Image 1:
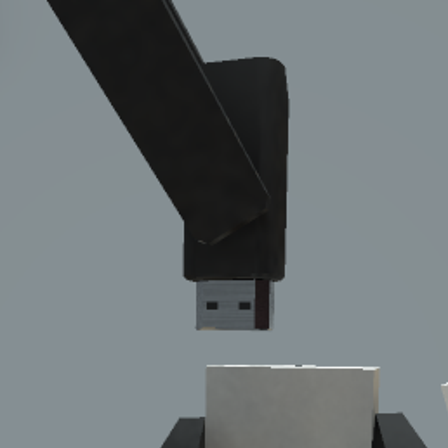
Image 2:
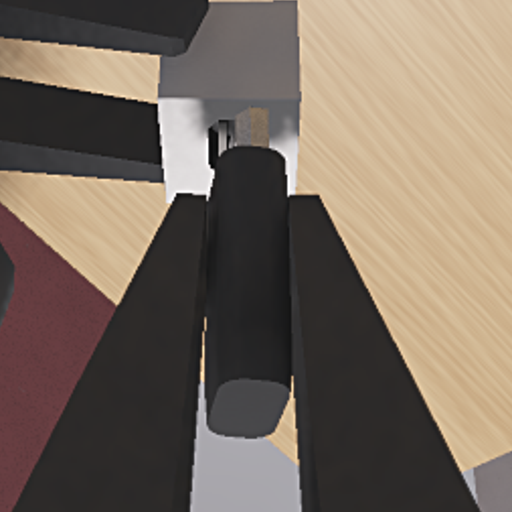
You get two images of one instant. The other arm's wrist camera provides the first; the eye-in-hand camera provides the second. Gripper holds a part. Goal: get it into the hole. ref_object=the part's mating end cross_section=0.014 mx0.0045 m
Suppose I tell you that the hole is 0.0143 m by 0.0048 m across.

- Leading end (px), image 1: [232, 330]
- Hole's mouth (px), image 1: [286, 366]
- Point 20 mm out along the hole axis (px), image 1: [289, 250]
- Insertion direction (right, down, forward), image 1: [-0.02, 1.00, 0.06]
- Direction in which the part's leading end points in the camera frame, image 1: [-0.02, 1.00, 0.05]
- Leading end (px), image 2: [245, 136]
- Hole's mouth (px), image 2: [222, 148]
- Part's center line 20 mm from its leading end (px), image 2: [246, 241]
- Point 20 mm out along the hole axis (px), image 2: [220, 247]
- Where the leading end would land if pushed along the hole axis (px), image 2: [245, 106]
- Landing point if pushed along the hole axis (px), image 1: [231, 364]
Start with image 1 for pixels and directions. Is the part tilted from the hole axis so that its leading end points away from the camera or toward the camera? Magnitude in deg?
Toward, 1 degree
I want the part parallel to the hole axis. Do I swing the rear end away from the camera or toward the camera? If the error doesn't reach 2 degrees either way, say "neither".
neither
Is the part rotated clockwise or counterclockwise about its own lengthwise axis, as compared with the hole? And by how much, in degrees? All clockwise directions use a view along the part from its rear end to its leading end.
Clockwise, 10 degrees
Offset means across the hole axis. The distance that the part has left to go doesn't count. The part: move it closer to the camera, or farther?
Closer
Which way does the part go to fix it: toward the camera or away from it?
Toward the camera, 5.5 mm.
